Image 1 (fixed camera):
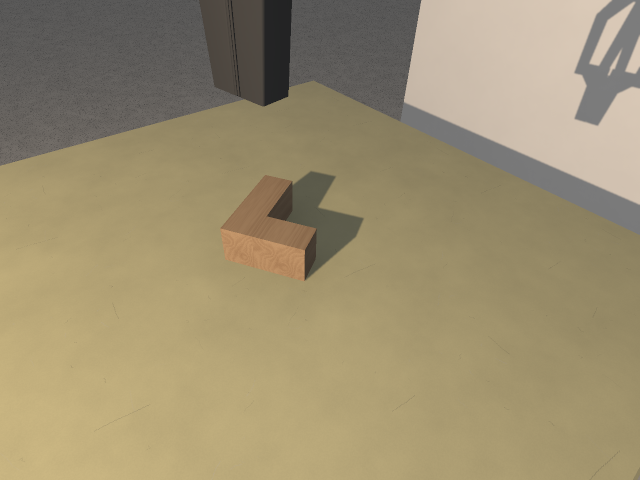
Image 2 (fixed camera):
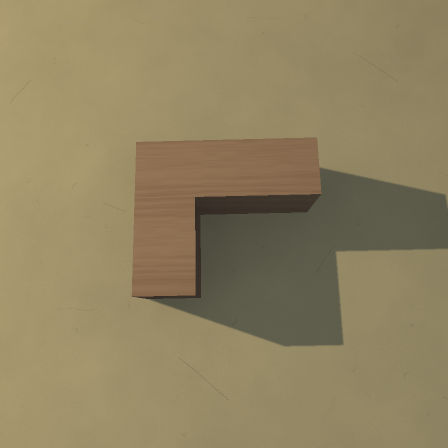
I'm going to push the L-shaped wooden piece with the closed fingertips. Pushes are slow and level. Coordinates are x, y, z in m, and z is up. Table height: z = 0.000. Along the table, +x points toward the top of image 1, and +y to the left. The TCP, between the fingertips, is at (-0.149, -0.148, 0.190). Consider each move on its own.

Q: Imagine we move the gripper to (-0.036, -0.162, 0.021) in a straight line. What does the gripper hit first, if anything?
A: The L-shaped wooden piece

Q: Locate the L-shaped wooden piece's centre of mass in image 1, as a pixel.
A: (268, 228)

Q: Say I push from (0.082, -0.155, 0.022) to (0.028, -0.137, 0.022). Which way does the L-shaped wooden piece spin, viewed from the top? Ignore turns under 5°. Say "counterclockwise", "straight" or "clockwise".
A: straight

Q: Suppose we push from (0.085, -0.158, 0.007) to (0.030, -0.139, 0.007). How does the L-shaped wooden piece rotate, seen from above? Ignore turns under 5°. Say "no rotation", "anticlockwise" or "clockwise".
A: no rotation
